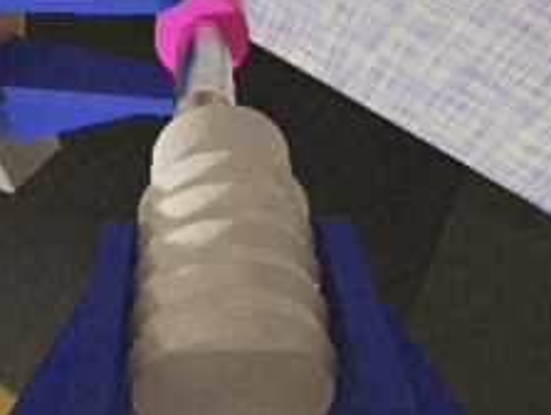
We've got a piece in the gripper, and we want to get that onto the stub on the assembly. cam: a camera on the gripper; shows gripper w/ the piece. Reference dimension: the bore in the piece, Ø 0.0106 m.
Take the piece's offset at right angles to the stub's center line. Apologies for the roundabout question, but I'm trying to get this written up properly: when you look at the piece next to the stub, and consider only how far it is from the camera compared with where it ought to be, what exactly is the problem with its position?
It's too close to the camera

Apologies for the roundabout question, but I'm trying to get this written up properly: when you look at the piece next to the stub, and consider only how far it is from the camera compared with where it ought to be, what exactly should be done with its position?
Move it farther from the camera

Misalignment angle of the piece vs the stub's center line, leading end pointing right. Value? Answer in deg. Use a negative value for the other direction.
0

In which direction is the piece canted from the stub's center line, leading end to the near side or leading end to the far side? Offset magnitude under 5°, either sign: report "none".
none
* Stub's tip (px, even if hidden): (204, 125)
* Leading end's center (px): (220, 161)
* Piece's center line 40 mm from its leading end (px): (232, 394)
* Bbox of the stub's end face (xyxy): [184, 108, 223, 141]
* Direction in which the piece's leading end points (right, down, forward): [0.00, -0.72, 0.69]
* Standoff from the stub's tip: 11.3 mm
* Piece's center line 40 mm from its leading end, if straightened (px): (232, 393)
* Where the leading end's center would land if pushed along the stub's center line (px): (218, 118)
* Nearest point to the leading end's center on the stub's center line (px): (205, 168)
